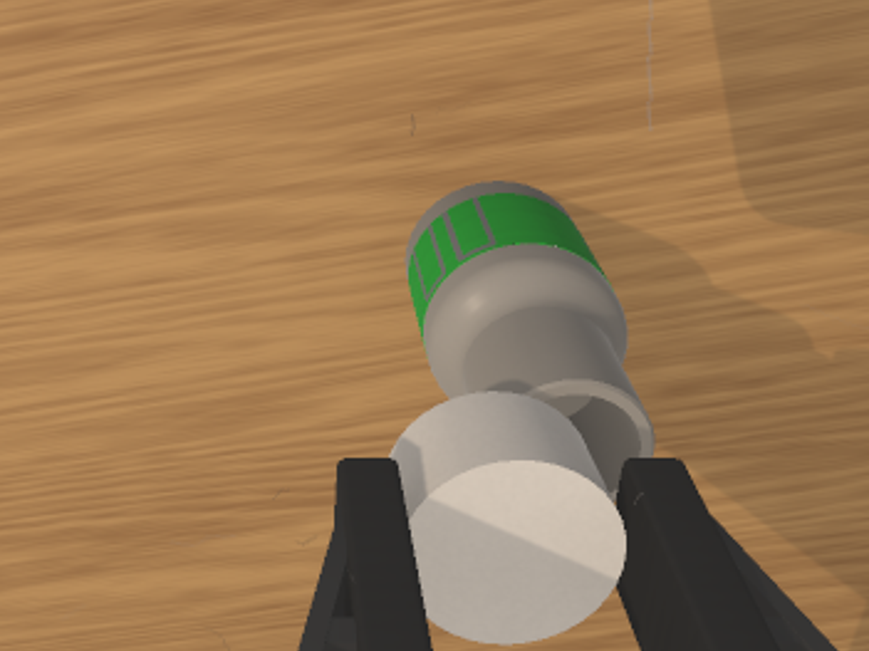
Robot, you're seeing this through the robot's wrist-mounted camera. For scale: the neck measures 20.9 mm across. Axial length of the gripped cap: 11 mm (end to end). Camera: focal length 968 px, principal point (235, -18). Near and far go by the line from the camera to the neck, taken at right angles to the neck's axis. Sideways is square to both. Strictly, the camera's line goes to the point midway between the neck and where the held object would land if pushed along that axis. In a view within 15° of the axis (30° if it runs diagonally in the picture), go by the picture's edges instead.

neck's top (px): (570, 451)
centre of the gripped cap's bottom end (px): (486, 477)
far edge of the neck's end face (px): (590, 511)
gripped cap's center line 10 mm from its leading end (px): (508, 544)
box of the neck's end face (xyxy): [490, 385, 652, 514]
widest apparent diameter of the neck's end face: 163 px
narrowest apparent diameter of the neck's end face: 128 px
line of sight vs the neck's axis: 46°
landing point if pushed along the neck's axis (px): (482, 463)
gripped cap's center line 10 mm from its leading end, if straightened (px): (506, 547)
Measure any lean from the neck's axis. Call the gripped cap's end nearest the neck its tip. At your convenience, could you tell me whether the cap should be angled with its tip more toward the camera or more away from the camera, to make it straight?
Toward
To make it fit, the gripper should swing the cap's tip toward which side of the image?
Right
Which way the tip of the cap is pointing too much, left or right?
It points too much to the left.
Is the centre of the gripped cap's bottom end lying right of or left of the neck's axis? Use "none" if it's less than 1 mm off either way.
left
